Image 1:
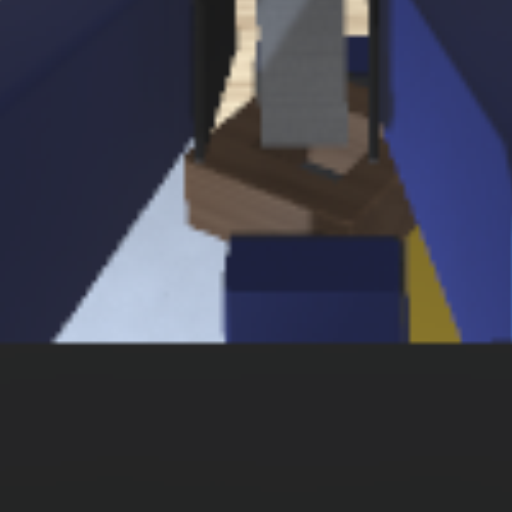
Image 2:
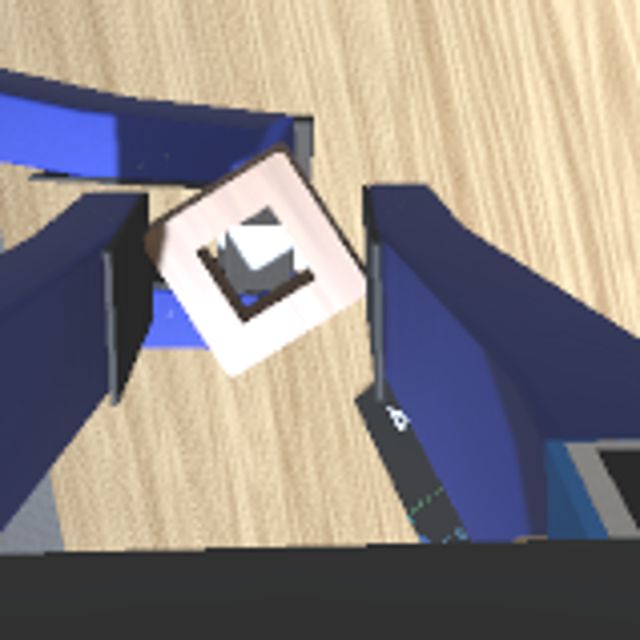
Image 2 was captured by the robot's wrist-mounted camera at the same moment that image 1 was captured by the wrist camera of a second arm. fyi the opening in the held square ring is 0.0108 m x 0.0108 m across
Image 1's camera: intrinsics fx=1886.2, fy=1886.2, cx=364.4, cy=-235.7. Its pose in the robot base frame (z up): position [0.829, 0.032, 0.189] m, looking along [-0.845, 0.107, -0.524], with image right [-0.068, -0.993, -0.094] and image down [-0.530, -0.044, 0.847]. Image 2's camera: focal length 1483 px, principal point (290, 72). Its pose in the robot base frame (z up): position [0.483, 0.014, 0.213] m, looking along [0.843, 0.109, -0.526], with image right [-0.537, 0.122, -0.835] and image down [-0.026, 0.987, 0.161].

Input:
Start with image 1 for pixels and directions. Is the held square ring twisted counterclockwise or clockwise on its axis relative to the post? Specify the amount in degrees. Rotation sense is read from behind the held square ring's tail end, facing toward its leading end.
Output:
33° counterclockwise

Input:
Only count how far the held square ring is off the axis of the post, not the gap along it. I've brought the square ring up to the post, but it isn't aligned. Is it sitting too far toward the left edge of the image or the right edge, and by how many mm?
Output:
The right edge, 2 mm

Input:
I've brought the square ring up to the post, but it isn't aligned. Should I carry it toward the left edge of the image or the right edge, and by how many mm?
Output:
The left edge, 2 mm

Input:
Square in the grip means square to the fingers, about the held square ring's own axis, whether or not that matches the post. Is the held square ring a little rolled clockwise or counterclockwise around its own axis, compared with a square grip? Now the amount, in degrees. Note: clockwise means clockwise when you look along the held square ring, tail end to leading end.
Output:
31° counterclockwise

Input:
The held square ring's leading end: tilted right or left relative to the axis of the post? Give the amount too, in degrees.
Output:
0°

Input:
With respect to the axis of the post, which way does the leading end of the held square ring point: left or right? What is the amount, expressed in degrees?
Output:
0°
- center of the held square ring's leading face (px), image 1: (320, 137)
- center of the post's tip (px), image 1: (304, 121)
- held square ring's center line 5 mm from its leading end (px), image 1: (321, 176)
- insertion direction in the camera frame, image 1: [0.00, -0.91, -0.41]
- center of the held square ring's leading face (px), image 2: (258, 249)
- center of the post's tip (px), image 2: (258, 257)
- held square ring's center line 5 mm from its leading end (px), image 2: (256, 258)
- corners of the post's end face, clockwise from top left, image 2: (225, 224), (292, 225), (291, 291), (224, 290)
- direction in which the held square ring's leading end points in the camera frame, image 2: [0.02, -0.11, 0.99]
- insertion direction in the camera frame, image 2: [0.02, -0.11, 0.99]
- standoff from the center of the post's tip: 2 mm
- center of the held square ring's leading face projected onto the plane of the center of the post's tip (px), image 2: (259, 245)
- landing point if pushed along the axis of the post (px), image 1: (320, 120)

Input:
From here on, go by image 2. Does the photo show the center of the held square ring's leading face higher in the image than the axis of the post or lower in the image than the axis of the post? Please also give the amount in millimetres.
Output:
2 mm higher

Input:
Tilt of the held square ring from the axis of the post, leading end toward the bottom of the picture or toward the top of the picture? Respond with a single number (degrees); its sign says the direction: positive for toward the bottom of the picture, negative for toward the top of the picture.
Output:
0
